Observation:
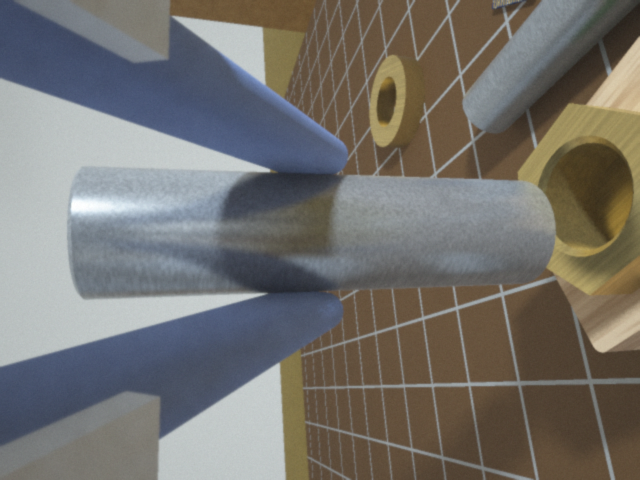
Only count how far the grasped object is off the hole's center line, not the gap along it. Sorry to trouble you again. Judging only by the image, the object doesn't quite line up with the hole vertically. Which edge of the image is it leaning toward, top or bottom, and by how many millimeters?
Bottom, 9 mm

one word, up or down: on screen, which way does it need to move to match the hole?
up

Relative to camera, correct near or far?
Near
